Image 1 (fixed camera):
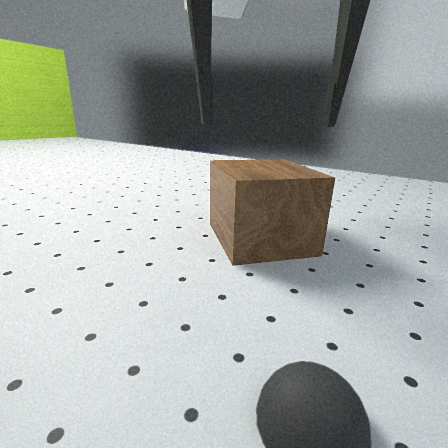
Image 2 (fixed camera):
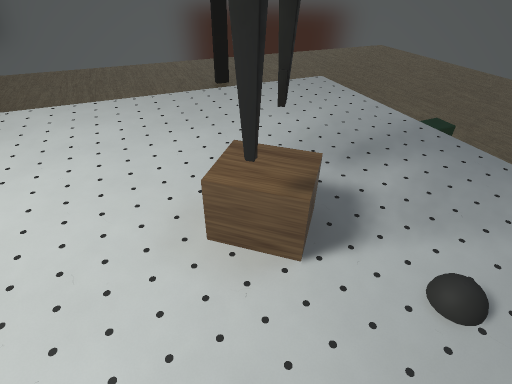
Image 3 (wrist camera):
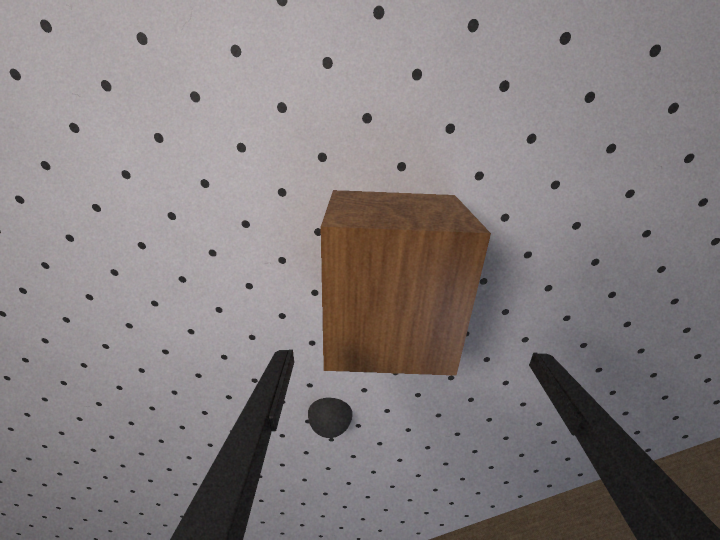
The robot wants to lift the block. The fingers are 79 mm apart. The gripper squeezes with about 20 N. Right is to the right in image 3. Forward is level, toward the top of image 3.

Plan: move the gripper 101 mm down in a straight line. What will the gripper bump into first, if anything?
The table
